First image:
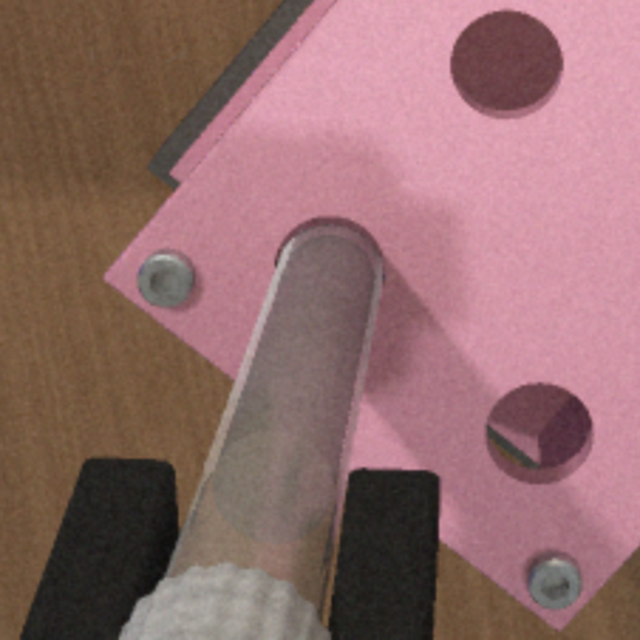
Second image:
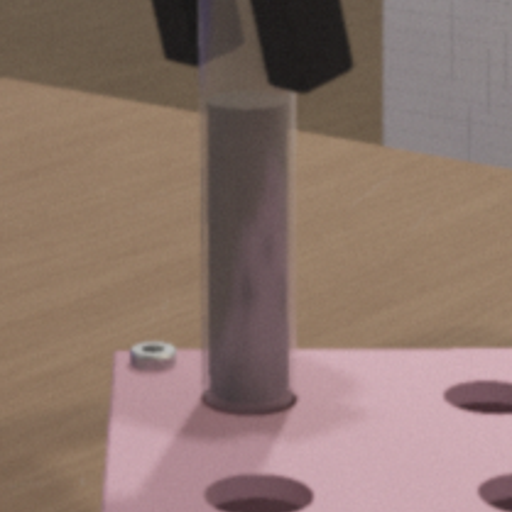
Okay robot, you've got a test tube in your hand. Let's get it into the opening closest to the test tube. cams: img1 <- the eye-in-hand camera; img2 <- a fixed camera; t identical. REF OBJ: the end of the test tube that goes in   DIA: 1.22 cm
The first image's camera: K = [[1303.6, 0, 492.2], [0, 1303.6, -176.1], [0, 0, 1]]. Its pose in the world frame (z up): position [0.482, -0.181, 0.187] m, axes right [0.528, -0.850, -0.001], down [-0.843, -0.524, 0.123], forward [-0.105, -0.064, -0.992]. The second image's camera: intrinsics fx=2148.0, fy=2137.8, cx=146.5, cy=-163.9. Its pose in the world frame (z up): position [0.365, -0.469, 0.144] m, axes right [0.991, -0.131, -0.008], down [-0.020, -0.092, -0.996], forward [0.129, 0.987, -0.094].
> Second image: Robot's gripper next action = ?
It's lined up and straight, so guide it straight in.
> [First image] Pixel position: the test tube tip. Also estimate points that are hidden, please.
(331, 271)
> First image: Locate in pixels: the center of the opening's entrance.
(330, 268)
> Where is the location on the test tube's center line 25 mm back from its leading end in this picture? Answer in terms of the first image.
(298, 392)
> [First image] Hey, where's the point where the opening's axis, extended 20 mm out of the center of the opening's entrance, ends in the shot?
(305, 361)
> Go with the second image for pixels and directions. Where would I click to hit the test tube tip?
(248, 397)
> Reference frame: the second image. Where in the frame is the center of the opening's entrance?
(249, 398)
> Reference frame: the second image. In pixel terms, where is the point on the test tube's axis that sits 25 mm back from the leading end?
(247, 210)
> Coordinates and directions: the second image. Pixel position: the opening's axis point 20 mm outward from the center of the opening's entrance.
(248, 248)
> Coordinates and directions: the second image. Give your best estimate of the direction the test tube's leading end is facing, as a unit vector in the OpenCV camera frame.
[0.01, 1.00, 0.10]
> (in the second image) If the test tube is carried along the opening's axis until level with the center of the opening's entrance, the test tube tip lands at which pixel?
(248, 398)
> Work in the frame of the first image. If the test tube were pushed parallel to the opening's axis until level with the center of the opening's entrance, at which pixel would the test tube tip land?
(331, 270)
